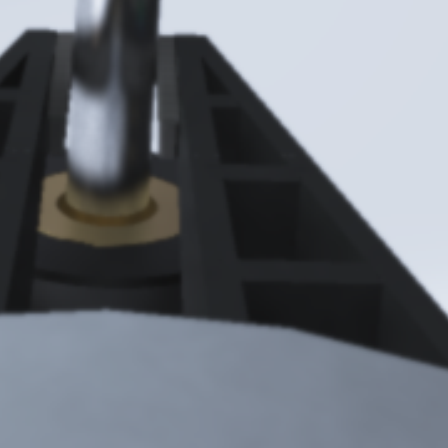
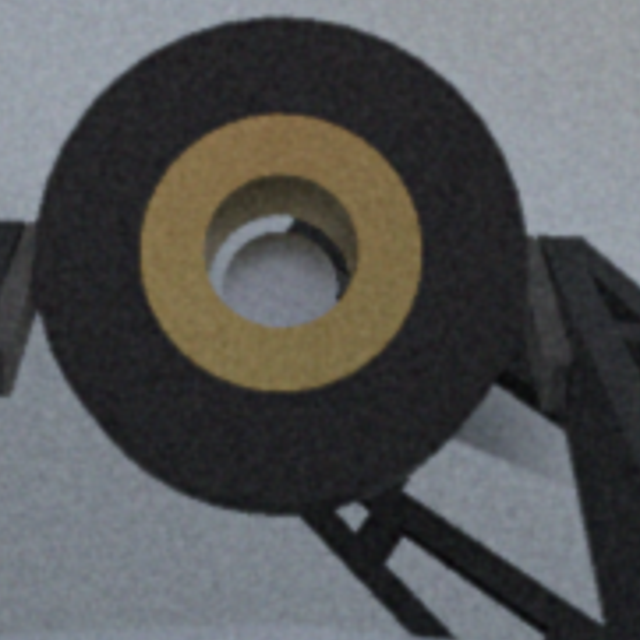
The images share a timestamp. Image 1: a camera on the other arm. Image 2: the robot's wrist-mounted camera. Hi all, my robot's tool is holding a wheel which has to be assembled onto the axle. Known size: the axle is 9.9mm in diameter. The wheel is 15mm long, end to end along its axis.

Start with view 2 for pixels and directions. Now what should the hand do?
It's lined up and straight, so push it straight on.
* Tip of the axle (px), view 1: (107, 198)
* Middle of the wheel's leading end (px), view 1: (107, 204)
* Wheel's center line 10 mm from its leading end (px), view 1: (102, 282)
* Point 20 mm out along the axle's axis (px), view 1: (98, 353)
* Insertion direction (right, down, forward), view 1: [0.06, -0.98, -0.18]
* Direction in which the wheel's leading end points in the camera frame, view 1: [0.06, -0.98, -0.18]
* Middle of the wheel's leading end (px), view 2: (280, 285)
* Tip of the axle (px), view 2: (280, 287)
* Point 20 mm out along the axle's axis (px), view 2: (281, 239)
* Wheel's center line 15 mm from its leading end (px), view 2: (281, 250)
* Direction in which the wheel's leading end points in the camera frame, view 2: [-0.01, 0.33, 0.95]
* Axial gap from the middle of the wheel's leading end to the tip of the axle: 0.8 mm
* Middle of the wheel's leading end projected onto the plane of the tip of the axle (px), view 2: (280, 287)
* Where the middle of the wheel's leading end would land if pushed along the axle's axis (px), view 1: (107, 198)
